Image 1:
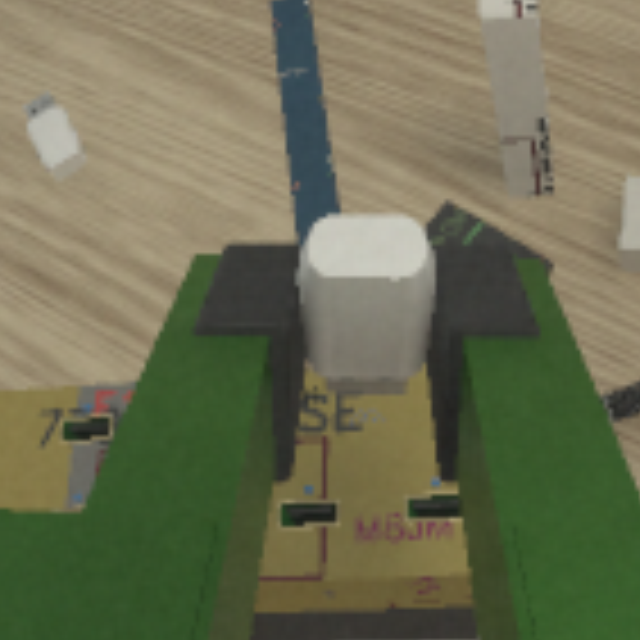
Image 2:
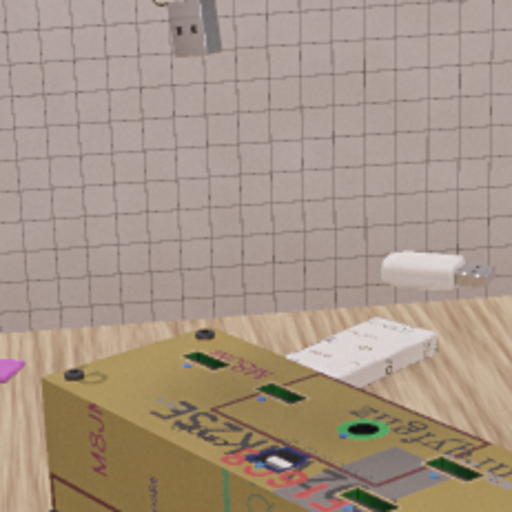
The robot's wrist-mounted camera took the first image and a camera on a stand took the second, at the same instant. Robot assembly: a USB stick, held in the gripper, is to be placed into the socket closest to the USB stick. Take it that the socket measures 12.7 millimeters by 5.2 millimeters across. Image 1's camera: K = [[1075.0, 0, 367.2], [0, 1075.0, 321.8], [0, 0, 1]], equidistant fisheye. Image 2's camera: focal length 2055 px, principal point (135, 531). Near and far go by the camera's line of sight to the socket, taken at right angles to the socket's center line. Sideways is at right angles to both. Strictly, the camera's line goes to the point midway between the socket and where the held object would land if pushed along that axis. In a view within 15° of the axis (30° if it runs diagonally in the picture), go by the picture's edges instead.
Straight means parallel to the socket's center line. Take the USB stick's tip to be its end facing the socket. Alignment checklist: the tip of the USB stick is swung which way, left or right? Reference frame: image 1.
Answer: left

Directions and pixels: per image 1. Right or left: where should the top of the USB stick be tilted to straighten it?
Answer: left

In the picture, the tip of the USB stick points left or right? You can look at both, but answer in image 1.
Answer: left

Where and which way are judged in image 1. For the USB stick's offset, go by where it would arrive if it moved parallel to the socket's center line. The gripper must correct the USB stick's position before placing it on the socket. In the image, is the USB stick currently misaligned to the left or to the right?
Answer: To the left

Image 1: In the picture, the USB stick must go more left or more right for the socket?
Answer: More right

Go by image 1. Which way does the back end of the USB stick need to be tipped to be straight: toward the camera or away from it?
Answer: The back end needs to be tipped away from the camera.

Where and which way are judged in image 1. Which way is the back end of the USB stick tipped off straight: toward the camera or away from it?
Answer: The back end is tipped toward the camera.

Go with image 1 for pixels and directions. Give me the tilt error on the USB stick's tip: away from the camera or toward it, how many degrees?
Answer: Away from the camera, 5°
